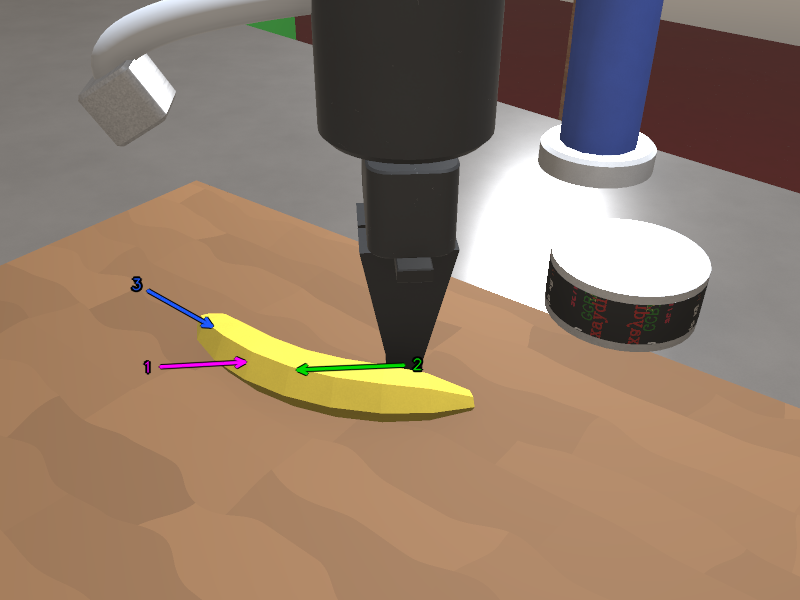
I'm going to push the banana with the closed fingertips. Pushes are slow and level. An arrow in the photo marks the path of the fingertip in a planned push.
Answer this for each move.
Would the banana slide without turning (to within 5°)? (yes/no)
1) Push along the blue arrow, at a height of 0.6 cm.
yes
